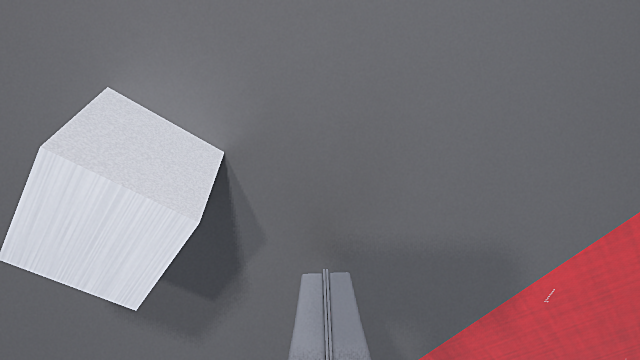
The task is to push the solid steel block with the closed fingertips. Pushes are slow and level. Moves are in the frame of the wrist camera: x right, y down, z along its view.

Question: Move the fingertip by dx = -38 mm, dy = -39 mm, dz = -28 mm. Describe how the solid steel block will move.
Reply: It slides, and turns counterclockwise by about 40° (seen from above).
